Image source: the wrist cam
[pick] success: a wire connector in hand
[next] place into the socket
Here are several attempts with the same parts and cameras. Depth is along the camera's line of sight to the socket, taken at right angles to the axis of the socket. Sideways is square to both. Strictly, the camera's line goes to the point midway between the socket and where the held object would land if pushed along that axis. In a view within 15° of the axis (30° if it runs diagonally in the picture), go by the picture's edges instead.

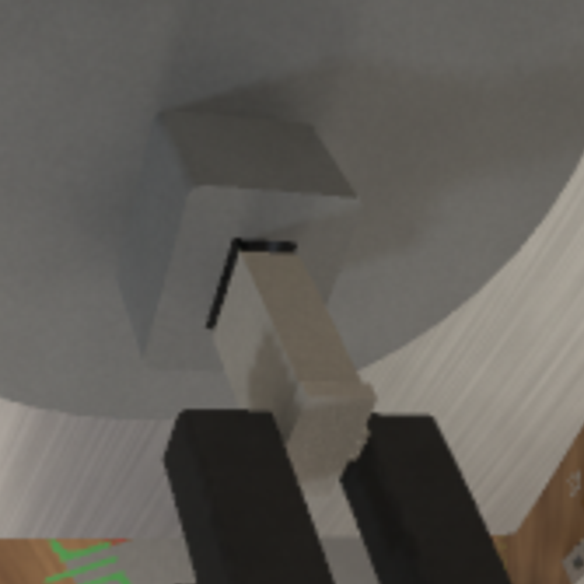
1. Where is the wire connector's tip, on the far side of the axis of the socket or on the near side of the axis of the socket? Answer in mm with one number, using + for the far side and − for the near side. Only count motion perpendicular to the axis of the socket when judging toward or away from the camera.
0.0

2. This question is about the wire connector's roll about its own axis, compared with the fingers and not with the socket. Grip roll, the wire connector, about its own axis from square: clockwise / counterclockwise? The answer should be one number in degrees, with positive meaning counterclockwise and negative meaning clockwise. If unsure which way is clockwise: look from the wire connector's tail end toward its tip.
0

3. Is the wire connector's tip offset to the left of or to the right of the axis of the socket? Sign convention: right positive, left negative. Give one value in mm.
0.0

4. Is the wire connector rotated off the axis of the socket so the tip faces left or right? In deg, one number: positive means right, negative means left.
0
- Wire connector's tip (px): [254, 294]
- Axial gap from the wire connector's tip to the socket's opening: 1.3 mm

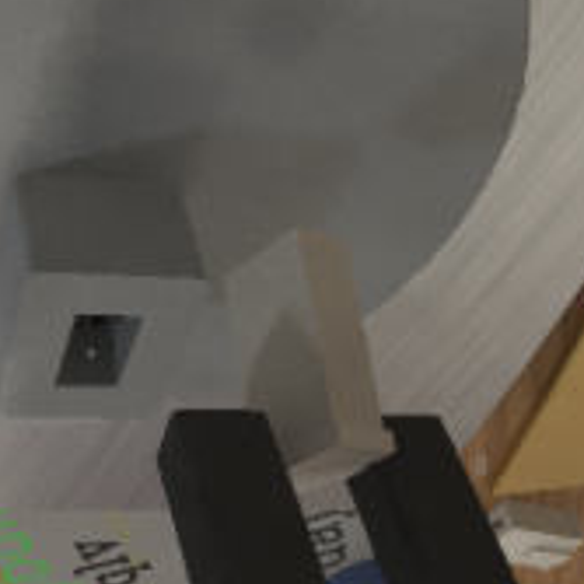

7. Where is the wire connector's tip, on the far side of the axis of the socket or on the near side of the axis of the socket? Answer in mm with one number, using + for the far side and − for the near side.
-9.4

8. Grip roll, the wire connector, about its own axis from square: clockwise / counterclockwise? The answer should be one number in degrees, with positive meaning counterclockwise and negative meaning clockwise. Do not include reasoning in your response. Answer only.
-18

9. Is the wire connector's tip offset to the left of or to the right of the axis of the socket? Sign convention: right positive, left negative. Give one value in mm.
21.5

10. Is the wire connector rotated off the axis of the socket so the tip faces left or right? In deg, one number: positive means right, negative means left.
6
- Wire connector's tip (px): [283, 256]
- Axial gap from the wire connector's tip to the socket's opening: 1.7 mm

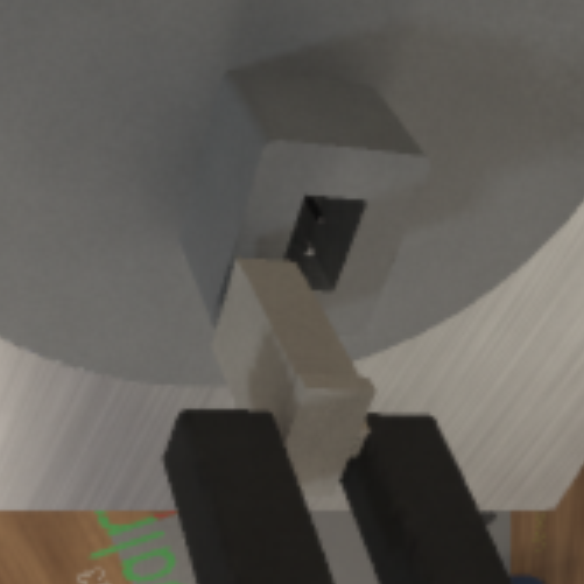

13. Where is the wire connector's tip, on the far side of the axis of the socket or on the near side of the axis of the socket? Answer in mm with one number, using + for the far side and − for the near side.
0.9

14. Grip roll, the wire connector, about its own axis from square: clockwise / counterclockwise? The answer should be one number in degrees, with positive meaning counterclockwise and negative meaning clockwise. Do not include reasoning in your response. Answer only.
0

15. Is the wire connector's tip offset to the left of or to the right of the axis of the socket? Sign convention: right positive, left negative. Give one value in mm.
-9.4

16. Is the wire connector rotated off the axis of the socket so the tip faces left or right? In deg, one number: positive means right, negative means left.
-2
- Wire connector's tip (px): [252, 303]
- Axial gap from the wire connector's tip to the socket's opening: 2.3 mm

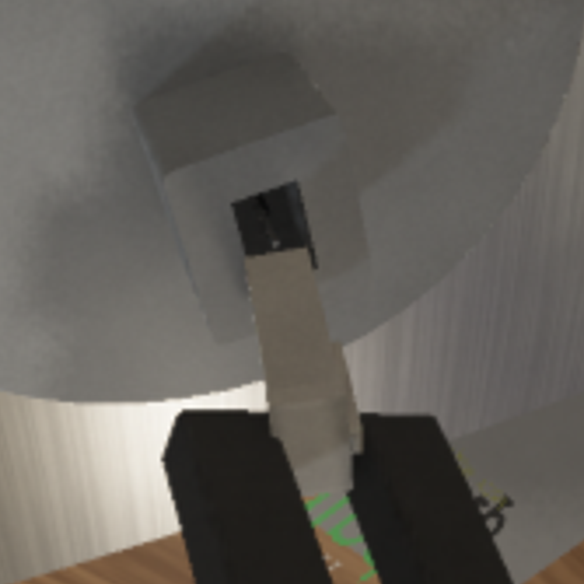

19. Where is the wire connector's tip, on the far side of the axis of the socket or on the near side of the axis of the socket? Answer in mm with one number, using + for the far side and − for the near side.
4.2

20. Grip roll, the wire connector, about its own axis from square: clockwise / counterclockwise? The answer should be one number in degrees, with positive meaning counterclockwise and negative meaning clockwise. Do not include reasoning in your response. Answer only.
24

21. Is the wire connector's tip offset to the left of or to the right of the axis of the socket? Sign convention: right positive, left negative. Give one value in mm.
-2.3

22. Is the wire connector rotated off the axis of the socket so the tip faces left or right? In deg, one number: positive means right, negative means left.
9
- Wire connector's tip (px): [281, 293]
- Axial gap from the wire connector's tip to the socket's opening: 3.5 mm

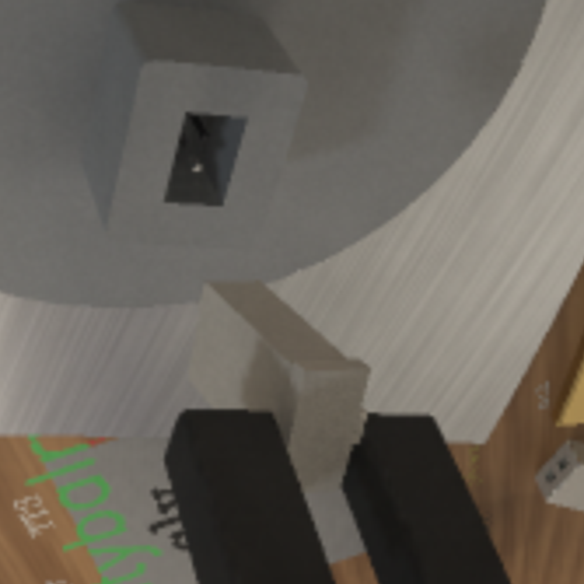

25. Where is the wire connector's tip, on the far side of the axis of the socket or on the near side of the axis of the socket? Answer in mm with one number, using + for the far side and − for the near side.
8.2

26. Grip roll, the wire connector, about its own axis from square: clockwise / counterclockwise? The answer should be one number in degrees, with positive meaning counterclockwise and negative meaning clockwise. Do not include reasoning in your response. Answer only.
1

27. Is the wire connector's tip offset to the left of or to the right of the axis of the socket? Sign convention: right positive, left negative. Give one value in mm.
-5.7

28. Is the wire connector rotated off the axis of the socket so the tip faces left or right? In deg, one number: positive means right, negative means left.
-15
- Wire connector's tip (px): [222, 329]
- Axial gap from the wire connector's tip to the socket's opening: 17.4 mm

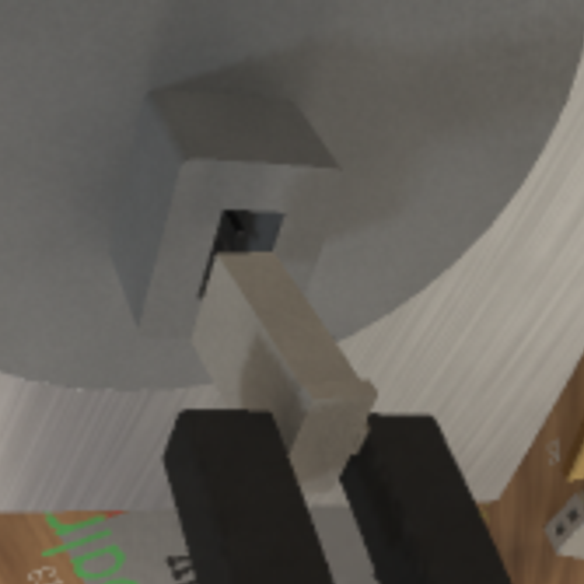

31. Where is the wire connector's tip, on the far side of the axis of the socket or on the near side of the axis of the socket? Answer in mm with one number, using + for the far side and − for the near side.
-2.8

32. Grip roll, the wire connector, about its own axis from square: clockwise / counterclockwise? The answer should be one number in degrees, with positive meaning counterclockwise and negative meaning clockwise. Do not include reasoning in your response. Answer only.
0

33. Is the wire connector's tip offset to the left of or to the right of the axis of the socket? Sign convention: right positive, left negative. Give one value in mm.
-2.9

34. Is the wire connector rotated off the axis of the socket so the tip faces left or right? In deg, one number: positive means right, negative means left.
-5
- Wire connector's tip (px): [230, 295]
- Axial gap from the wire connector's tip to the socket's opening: 7.8 mm

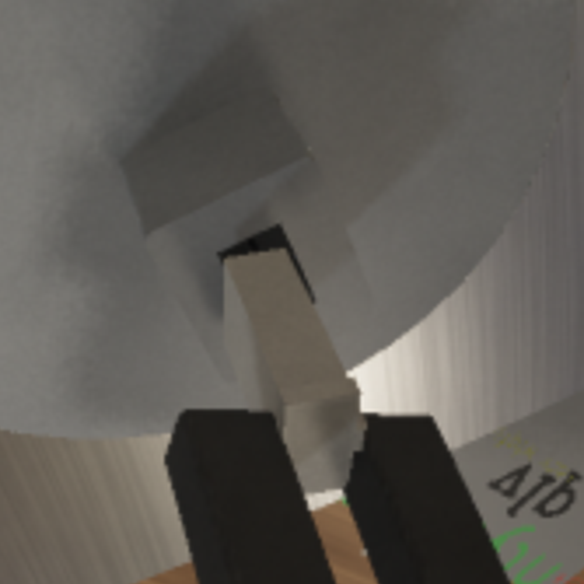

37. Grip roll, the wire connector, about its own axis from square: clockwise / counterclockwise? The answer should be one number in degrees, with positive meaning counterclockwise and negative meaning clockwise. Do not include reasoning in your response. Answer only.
15

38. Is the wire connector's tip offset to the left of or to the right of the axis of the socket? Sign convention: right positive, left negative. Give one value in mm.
-2.2

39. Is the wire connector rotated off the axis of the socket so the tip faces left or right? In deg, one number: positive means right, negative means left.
-1
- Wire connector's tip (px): [252, 294]
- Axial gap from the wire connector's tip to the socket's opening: 1.5 mm

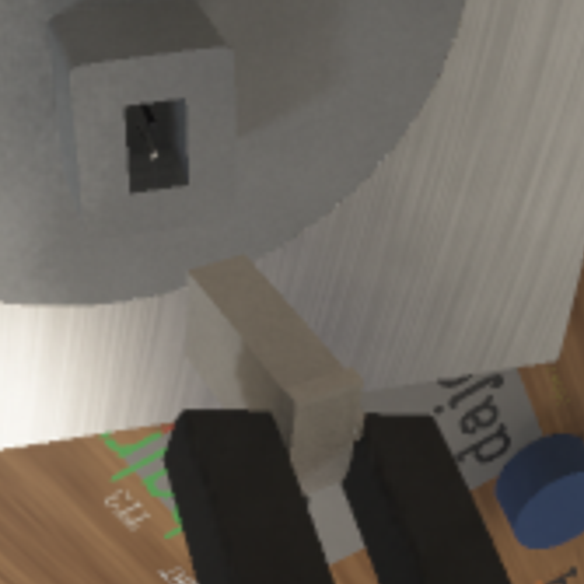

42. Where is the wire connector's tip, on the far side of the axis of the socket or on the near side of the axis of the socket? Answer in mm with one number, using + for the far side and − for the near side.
4.5

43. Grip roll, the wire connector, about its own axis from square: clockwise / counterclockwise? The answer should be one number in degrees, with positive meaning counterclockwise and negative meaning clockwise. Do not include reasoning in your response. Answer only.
13

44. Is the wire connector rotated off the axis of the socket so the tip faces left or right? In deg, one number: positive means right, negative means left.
-12
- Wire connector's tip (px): [213, 304]
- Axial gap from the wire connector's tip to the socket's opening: 24.7 mm
